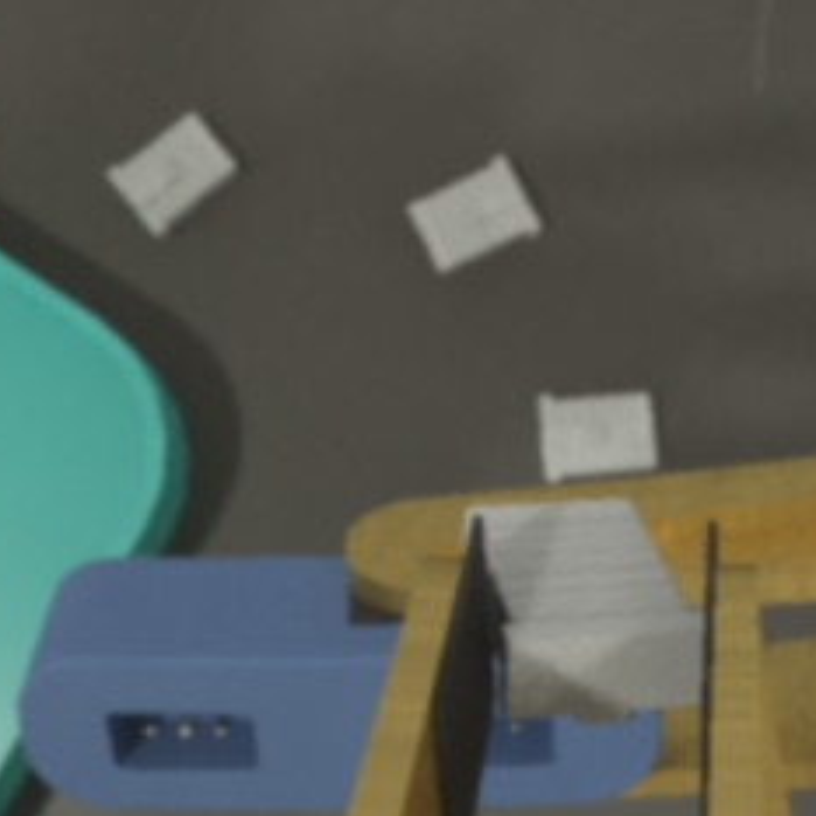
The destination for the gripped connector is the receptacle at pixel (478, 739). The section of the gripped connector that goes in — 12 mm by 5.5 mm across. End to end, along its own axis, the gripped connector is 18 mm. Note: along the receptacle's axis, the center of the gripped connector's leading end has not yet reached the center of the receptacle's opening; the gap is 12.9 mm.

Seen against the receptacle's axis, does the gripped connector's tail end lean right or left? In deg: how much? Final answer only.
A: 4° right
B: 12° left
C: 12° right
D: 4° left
C
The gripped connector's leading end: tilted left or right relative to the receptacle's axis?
Left
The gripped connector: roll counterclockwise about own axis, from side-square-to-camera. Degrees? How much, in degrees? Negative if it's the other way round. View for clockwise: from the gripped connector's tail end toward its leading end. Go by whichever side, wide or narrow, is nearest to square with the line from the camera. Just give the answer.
-24
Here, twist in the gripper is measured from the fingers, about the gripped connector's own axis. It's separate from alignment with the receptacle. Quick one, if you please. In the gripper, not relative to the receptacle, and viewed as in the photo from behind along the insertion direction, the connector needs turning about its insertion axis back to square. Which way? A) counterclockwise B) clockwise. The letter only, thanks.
A
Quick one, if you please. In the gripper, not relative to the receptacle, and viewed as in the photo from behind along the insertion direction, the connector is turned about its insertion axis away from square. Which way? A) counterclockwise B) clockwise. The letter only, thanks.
B
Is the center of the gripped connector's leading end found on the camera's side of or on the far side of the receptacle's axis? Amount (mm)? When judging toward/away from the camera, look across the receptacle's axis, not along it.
28 mm to the camera's side
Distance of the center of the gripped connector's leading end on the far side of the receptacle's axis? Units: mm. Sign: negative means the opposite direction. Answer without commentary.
-28
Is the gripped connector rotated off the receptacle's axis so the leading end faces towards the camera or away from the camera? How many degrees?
0°
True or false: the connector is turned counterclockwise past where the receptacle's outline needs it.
False
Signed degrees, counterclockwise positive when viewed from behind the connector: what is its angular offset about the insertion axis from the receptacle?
-6
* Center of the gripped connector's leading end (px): (546, 534)
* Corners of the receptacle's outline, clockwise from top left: (399, 712), (553, 707), (556, 765), (405, 769)
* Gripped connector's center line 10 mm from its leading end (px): (582, 610)
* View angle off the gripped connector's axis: 34°
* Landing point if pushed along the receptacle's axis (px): (542, 446)
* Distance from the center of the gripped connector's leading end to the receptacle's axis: 29 mm
